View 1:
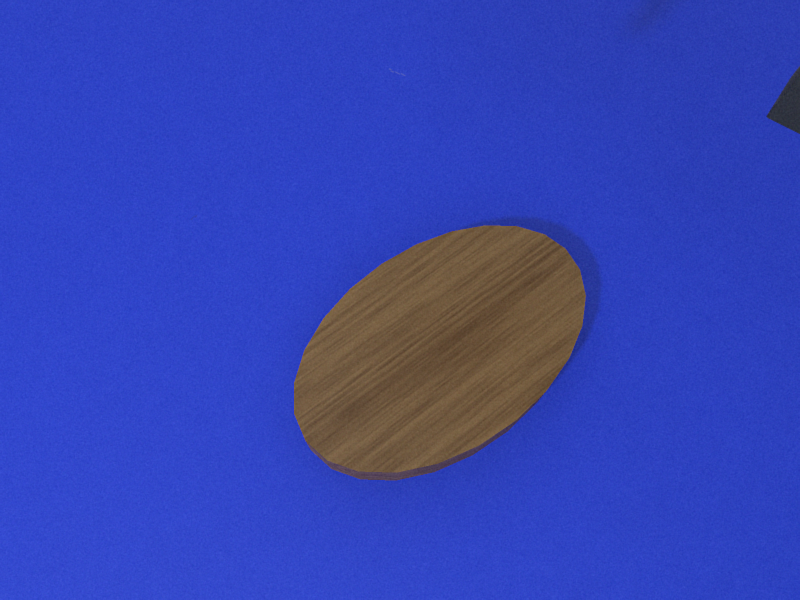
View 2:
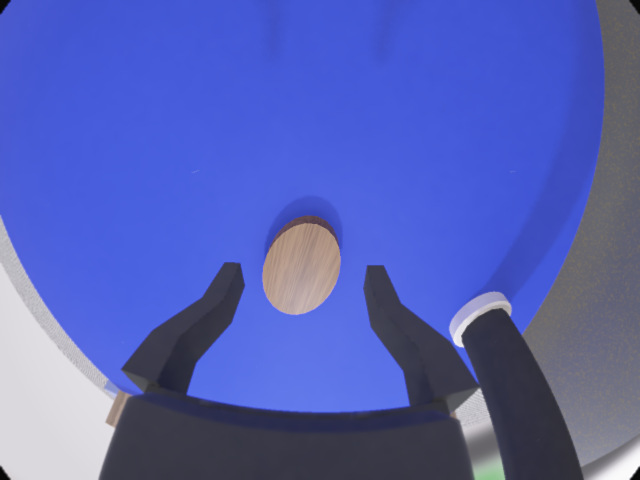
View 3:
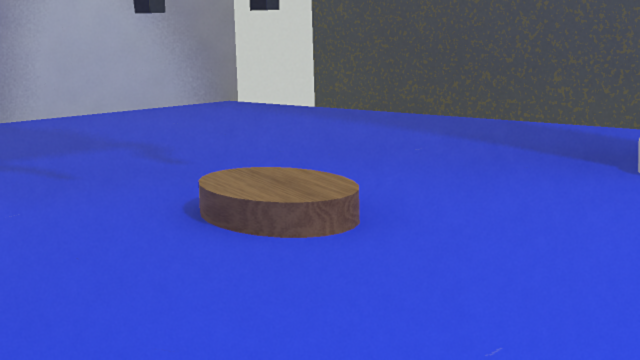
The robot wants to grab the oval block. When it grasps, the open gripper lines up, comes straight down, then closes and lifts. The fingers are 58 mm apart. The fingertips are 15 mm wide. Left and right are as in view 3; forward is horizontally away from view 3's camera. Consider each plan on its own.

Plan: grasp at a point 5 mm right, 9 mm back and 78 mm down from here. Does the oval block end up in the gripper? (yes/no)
no

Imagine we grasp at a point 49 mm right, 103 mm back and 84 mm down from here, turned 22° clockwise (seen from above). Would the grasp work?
No.

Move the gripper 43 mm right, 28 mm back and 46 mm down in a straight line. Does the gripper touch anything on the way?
No
